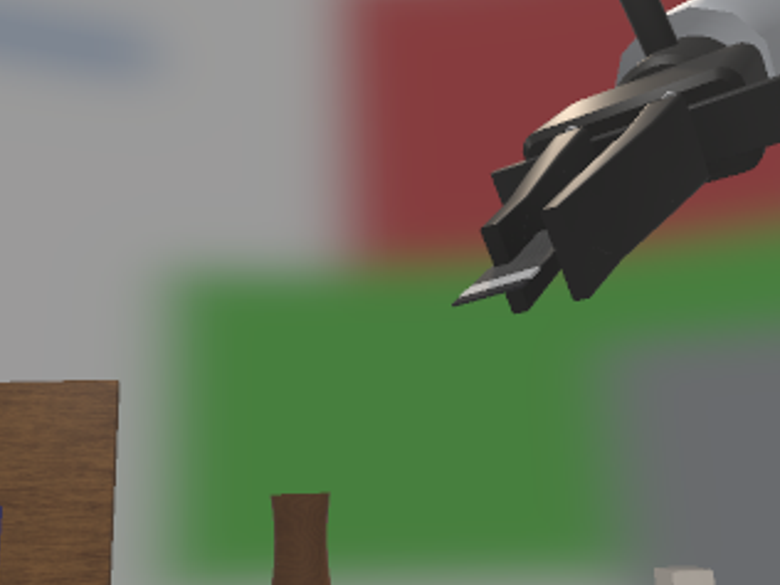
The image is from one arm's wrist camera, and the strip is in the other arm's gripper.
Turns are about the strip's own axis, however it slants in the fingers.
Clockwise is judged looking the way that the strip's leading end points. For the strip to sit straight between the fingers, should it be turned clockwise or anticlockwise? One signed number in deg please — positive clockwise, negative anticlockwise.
-3.3
